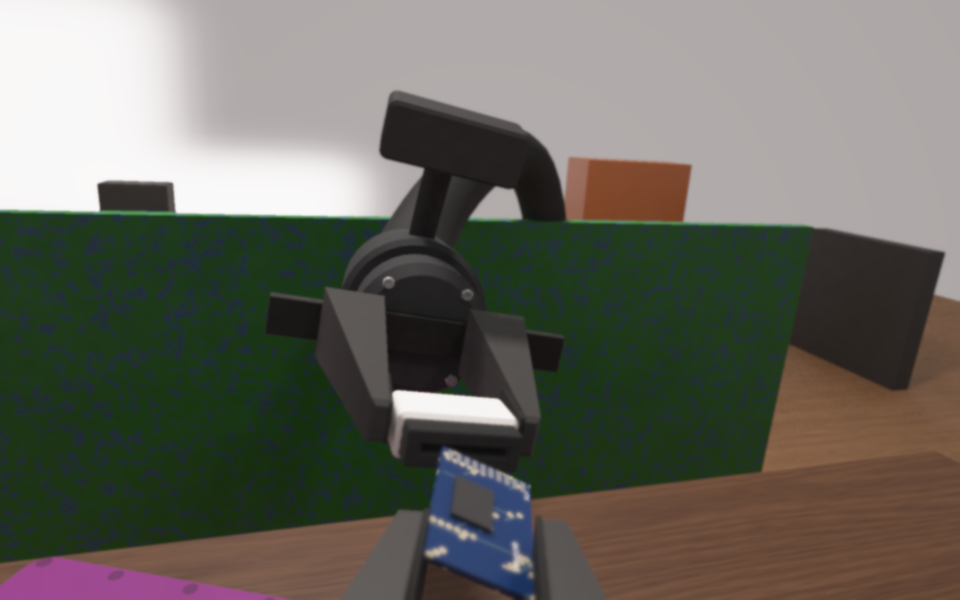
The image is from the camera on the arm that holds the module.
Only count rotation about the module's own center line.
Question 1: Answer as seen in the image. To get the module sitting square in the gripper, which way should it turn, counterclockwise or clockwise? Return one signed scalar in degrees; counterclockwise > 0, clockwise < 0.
23.6
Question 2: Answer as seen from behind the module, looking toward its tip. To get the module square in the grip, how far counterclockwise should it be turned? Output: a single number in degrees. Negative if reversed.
23.6
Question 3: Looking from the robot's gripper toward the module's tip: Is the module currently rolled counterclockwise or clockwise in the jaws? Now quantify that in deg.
23.6 deg clockwise
